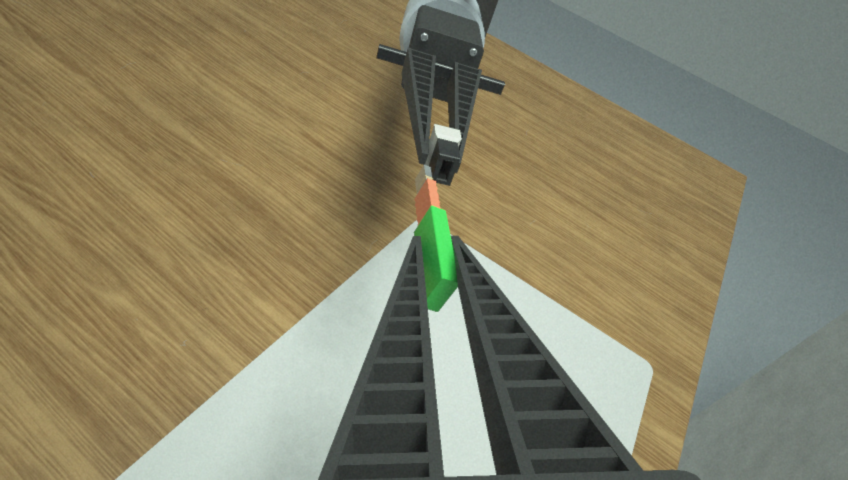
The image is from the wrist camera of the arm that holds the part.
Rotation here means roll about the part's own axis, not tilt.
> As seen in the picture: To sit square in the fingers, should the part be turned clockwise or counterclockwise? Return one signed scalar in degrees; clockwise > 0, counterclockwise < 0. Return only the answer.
-27.3
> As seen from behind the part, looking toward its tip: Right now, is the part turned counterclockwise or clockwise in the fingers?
clockwise
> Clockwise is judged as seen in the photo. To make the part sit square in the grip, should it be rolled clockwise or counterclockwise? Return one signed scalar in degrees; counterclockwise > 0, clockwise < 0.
27.3
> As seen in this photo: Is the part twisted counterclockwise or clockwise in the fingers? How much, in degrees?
27.3° clockwise
